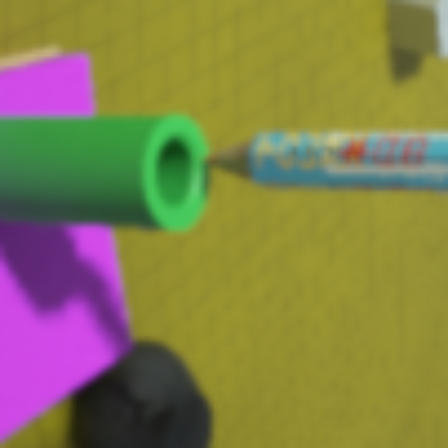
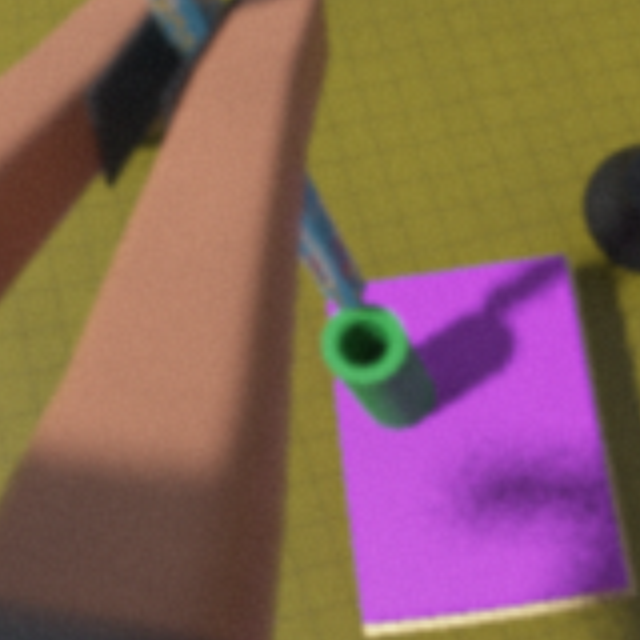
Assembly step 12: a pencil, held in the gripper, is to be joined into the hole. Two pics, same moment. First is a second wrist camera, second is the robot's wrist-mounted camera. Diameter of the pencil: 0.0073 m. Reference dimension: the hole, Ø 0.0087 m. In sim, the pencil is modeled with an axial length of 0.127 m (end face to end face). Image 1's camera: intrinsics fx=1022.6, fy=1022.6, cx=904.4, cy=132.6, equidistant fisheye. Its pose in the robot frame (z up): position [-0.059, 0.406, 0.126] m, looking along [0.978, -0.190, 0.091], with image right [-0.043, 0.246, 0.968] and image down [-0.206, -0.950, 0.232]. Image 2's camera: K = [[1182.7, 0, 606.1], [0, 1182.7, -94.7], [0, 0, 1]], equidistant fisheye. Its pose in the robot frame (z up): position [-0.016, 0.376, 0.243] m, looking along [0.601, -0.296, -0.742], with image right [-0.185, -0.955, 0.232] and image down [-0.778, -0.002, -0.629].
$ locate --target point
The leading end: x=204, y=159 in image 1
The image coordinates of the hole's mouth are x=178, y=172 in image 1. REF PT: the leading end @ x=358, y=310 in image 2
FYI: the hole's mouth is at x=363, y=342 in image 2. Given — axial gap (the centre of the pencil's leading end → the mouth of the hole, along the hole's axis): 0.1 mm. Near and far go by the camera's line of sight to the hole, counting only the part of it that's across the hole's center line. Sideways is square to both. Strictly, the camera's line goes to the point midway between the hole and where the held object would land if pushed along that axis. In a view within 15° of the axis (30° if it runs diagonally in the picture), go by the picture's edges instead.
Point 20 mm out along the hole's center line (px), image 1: x=304, y=175
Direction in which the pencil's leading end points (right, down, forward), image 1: [-1.00, 0.00, -0.04]
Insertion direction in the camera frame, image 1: [-1.00, 0.00, -0.04]
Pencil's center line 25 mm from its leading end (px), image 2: x=327, y=258
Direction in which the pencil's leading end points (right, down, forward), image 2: [0.00, 0.61, 0.79]
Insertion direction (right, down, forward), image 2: [0.00, 0.61, 0.79]
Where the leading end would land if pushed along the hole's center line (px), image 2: x=358, y=310
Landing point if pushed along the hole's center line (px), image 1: x=203, y=159
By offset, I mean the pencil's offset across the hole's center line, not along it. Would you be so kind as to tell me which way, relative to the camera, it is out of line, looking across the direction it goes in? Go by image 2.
Away from the camera
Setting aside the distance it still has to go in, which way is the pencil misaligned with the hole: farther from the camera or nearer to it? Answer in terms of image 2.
Farther
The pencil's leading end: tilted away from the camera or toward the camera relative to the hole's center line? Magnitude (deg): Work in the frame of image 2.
0.0 deg
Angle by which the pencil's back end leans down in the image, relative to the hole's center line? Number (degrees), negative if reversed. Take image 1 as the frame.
0.0
